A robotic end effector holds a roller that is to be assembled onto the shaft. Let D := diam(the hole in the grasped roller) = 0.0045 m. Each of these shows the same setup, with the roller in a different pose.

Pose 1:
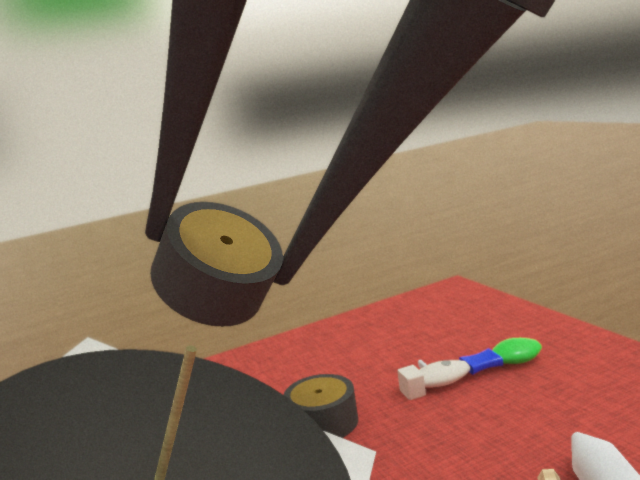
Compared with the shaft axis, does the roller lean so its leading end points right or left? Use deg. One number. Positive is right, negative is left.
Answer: -7
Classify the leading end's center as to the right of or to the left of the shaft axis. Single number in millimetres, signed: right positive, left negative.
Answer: 0.0
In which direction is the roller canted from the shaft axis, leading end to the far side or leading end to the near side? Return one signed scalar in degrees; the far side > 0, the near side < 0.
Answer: 14
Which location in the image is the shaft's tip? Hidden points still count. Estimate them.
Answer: (191, 348)
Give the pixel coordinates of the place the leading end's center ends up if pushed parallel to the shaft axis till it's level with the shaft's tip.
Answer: (193, 342)
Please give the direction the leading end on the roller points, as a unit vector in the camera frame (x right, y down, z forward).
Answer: [-0.40, 0.74, 0.54]
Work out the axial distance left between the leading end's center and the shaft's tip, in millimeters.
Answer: 23.9 mm

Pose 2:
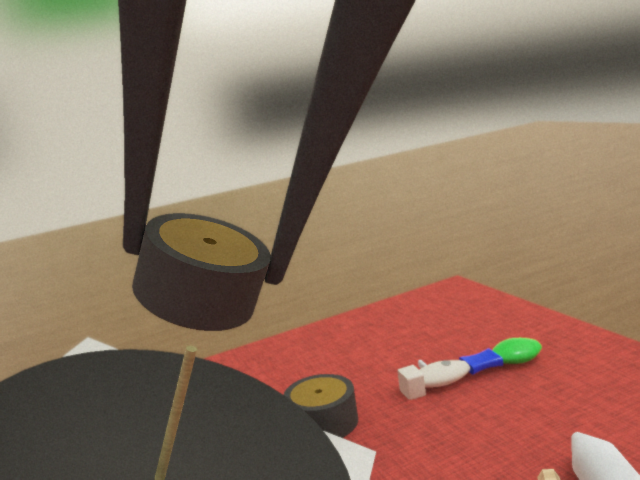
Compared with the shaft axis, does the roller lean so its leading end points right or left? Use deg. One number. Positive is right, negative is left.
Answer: -2
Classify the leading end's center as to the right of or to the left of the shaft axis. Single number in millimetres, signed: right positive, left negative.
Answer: -3.2
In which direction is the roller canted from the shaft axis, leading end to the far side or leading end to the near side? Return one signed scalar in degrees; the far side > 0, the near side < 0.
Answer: 1
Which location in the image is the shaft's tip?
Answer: (191, 348)
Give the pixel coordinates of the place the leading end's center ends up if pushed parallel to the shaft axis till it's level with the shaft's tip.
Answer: (178, 361)
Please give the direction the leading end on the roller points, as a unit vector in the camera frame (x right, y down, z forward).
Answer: [-0.31, 0.88, 0.35]
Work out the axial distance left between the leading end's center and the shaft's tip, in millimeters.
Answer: 25.1 mm
